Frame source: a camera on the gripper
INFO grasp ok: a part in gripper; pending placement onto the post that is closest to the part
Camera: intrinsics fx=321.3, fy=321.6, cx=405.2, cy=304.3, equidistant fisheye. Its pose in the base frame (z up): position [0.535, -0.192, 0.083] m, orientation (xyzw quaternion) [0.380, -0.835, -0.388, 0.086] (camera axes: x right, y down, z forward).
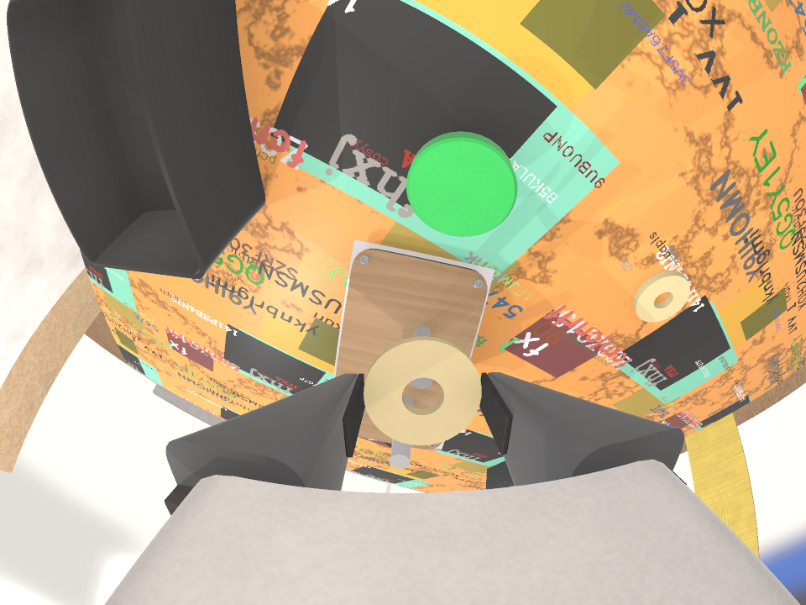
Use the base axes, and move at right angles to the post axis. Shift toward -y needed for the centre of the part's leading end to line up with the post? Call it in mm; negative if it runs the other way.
-0.7
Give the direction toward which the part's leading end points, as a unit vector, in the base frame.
[-0.33, 0.50, -0.80]
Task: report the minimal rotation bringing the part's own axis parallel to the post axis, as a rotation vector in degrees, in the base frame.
[-5, -1, 1]
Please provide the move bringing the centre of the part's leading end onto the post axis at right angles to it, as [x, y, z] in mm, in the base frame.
[-0.1, 0.7, 0.4]
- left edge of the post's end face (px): [409, 378]
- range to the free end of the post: 11.4 cm
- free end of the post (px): [421, 378]
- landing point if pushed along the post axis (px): [422, 377]
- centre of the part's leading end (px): [422, 390]
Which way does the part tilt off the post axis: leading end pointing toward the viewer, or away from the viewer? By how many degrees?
away, 4 degrees
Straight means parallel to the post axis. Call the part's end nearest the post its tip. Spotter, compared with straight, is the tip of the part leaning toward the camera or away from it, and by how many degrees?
Away from the camera, 4°
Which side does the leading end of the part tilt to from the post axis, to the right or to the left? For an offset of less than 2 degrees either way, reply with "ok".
left
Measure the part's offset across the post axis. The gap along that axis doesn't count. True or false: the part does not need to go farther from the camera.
False
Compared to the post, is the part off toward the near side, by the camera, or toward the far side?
Toward the near side, 0.7 mm.
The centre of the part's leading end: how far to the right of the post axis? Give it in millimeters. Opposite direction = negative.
+0.4
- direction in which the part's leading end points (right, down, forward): [0.00, -0.17, 0.98]
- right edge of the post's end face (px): [433, 378]
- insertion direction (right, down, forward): [0.05, -0.24, 0.97]
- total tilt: 5 degrees
